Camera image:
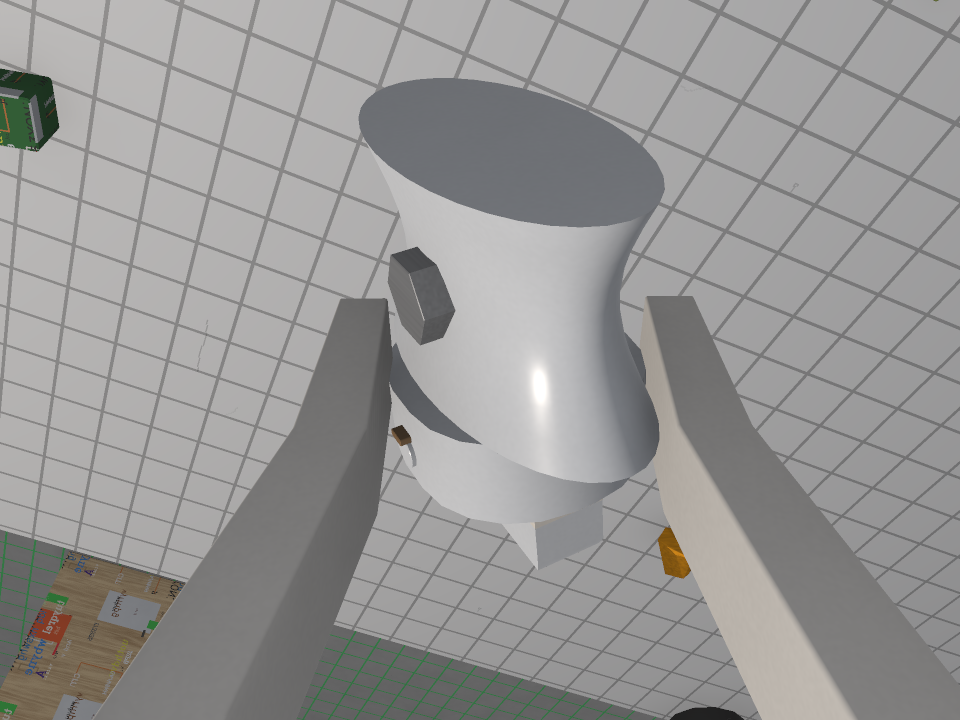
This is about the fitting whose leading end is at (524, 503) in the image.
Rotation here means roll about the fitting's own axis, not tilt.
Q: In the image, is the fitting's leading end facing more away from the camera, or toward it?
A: Away
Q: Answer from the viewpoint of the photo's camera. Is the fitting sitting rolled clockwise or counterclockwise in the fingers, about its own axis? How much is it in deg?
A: Counterclockwise, 27 degrees
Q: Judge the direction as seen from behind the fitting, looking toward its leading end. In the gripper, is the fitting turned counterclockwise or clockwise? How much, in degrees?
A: Counterclockwise, 27 degrees
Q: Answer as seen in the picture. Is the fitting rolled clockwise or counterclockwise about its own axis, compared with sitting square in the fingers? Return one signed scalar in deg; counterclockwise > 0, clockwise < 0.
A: +27
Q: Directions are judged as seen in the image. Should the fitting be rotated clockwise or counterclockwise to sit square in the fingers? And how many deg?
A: Clockwise, 27 degrees
